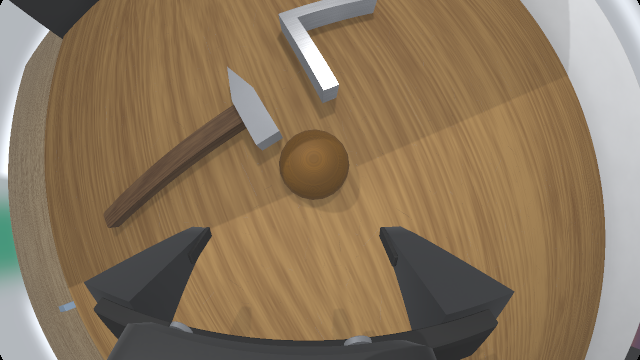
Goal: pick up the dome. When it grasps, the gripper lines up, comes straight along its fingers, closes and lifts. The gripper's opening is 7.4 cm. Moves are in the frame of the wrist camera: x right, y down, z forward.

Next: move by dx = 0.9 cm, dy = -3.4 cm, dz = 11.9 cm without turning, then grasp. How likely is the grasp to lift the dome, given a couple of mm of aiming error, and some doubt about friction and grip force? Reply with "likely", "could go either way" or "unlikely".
likely

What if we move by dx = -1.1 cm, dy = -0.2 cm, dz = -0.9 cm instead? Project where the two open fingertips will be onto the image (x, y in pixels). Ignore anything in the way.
[180, 228] and [358, 231]

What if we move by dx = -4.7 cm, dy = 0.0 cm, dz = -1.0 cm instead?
[125, 226] and [262, 237]

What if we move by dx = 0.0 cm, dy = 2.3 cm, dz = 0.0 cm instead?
[216, 278] and [377, 280]

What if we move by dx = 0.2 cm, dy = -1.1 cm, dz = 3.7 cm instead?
[242, 199] and [367, 198]

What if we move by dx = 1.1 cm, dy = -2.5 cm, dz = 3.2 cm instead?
[252, 176] and [383, 175]

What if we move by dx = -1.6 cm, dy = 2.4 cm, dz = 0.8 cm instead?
[196, 270] and [340, 276]

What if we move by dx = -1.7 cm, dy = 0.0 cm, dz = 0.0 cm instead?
[180, 228] and [339, 232]

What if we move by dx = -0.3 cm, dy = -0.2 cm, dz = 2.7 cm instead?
[227, 217] and [360, 216]
